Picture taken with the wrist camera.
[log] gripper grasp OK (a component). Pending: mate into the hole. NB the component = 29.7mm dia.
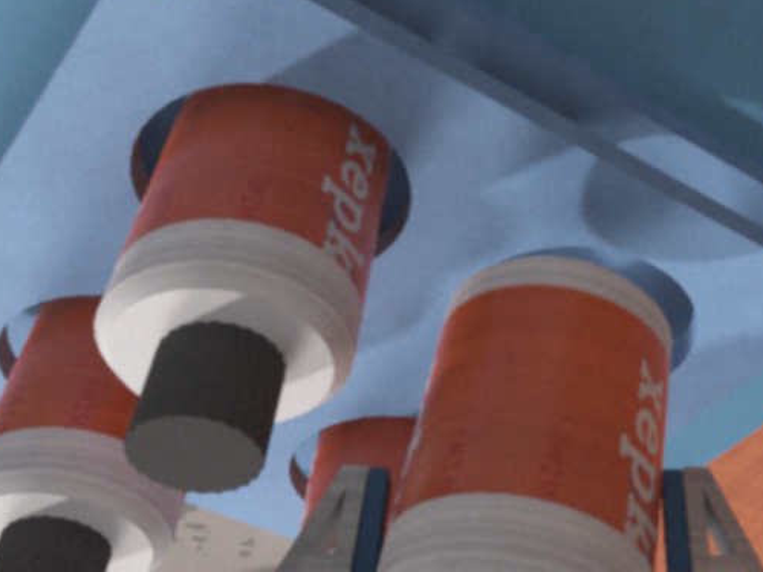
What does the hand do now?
Swing the component's back end 8 degrees right, pivoting on its leading end. Shift the component 18.1 mm away from the camera. Then push it straight in.
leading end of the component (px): (560, 320)
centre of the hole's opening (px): (573, 330)
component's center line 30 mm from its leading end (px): (523, 539)
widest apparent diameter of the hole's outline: 247 px
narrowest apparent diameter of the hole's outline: 157 px
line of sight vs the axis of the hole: 52 degrees
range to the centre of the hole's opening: 17.6 cm
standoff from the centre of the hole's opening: 12.4 mm
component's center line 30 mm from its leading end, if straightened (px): (558, 540)
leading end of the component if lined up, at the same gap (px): (573, 402)
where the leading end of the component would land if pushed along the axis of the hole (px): (561, 249)
